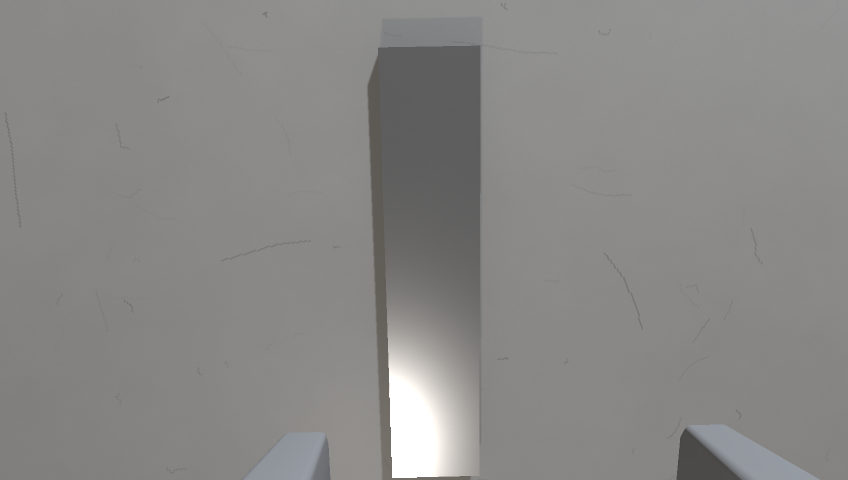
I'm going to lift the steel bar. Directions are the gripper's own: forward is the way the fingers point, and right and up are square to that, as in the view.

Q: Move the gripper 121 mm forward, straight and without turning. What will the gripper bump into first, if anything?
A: Nothing

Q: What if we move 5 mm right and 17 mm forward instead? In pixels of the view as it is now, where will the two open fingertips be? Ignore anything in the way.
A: [370, 421] and [670, 415]
